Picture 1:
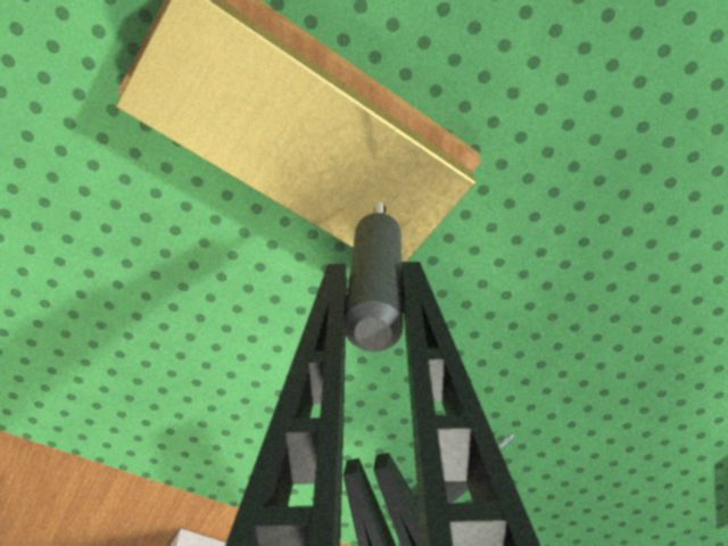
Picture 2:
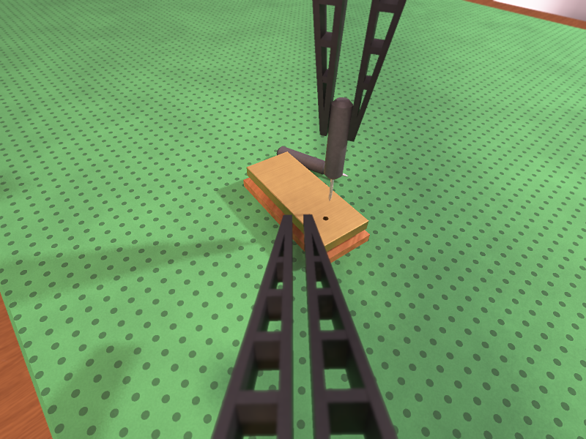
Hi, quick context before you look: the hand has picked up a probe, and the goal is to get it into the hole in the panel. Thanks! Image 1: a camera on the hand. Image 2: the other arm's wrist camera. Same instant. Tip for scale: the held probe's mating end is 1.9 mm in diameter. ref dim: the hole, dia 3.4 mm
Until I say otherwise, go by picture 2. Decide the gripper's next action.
Tilt the probe's back end 6.2° to the near side, pivoting on its tip. Shift the probe 0.6 mm left and 6.5 mm to the near side. Then push it straight in.
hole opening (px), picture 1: (379, 209)
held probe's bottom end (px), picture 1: (379, 201)
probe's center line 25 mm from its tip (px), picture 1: (377, 245)
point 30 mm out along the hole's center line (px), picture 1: (382, 274)
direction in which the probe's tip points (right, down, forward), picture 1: [0.04, -0.47, 0.88]
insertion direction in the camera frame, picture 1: [0.00, -0.56, 0.83]
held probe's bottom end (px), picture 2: (329, 201)
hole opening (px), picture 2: (325, 218)
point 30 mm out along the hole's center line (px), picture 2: (332, 178)
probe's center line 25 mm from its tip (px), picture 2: (334, 163)
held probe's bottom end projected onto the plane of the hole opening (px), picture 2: (327, 210)
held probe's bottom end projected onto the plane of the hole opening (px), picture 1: (378, 187)
